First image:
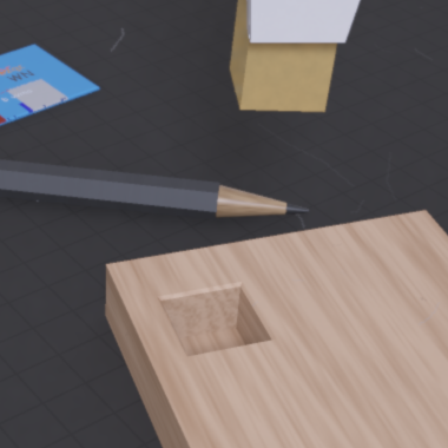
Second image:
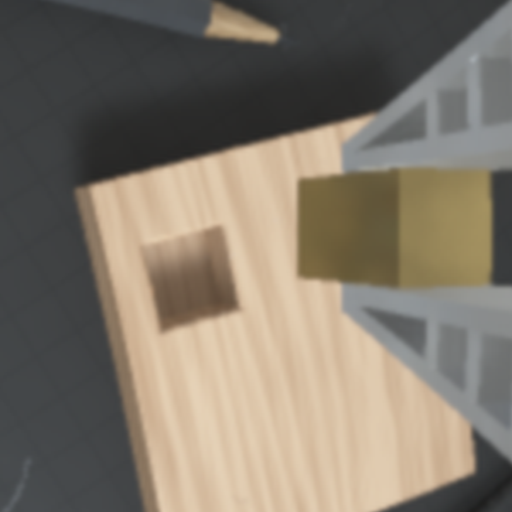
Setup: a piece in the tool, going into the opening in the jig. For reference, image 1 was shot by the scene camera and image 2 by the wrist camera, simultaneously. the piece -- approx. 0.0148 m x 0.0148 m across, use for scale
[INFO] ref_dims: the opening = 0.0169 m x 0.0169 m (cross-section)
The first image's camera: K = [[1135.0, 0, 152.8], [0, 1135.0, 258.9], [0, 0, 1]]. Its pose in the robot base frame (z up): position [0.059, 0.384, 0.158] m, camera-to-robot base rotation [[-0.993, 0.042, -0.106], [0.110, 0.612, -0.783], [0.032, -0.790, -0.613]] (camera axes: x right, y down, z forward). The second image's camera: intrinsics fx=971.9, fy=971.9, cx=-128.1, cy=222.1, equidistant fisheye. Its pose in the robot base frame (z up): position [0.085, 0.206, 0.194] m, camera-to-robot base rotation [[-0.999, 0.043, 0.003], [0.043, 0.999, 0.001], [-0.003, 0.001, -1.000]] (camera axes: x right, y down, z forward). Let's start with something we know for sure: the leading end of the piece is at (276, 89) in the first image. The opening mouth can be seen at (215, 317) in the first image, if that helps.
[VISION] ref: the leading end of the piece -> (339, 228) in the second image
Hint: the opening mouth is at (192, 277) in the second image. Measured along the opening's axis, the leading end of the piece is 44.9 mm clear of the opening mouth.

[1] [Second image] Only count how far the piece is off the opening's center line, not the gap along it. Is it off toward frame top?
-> Yes
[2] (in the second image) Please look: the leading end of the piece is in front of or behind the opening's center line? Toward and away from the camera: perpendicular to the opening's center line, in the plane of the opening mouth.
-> Behind
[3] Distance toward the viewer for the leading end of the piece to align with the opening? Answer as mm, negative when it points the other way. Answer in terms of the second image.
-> 8.0
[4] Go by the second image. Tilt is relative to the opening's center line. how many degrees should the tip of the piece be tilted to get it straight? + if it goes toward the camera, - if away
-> -2.0°
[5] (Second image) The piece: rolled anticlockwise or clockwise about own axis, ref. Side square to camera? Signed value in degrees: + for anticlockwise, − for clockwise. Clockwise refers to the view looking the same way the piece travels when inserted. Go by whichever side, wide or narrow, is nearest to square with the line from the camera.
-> -0.2
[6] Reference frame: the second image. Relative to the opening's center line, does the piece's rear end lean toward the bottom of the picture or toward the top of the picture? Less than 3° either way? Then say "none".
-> none
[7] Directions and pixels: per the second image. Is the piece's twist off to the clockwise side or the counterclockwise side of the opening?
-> clockwise
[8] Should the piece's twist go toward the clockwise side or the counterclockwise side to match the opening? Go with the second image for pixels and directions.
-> counterclockwise
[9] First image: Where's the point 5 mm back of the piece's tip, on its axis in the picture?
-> (279, 64)
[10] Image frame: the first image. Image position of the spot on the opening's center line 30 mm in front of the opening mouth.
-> (226, 190)
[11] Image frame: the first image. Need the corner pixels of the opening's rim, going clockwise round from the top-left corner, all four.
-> (161, 298), (240, 283), (272, 337), (189, 353)
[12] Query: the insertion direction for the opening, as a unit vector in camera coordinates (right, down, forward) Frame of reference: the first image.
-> [-0.03, 0.79, 0.61]
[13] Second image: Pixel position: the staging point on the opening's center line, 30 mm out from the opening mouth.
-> (250, 287)
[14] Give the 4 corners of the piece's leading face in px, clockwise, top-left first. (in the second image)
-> (296, 178), (378, 180), (379, 276), (297, 278)
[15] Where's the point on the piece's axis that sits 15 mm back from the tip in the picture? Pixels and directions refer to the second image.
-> (390, 228)
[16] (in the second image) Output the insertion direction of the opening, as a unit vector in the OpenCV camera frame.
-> [0.00, 0.00, 1.00]
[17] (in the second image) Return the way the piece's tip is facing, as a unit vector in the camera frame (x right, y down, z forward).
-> [-0.03, 0.01, 1.00]
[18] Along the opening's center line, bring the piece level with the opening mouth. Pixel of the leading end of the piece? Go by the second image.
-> (235, 227)
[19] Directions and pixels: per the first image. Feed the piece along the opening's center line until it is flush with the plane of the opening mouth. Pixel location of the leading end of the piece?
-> (254, 285)
